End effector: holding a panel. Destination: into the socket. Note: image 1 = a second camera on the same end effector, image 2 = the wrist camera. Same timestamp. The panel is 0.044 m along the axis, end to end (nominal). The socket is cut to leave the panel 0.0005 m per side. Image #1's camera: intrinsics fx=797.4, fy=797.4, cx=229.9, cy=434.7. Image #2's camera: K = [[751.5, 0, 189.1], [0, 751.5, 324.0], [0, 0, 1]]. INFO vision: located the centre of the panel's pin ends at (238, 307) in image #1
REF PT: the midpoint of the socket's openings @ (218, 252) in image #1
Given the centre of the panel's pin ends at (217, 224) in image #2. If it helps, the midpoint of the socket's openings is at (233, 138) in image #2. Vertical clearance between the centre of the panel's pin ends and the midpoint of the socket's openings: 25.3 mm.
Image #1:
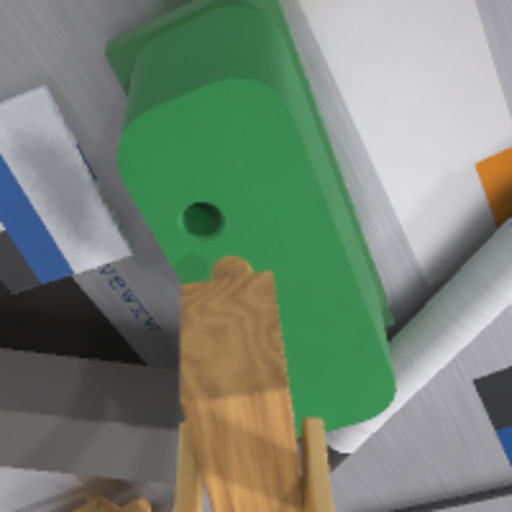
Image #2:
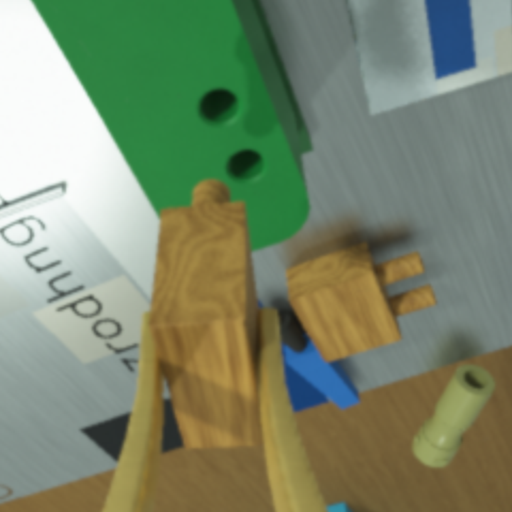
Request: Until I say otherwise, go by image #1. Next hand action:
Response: Swing the panel's rear end 3° to the left, pivoting on its tip. Roll it 14° anticlockwise, as seen from its rear end. Move the panel 4 mm to the left and 5 mm further from the camera. Then slide it straight in.

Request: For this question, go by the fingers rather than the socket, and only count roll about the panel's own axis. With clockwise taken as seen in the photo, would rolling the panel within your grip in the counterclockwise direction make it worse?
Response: Yes

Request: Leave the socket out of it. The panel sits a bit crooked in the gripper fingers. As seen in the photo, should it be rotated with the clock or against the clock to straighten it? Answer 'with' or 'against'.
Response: with
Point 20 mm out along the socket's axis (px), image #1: (216, 309)
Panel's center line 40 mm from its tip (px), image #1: (250, 458)
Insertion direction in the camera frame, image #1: [0.00, -0.74, 0.68]
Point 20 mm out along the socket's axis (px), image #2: (237, 191)
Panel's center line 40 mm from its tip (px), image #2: (212, 372)
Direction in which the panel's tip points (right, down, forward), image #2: [0.04, -0.75, 0.66]
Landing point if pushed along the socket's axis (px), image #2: (214, 155)
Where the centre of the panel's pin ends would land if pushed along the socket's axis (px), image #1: (237, 234)
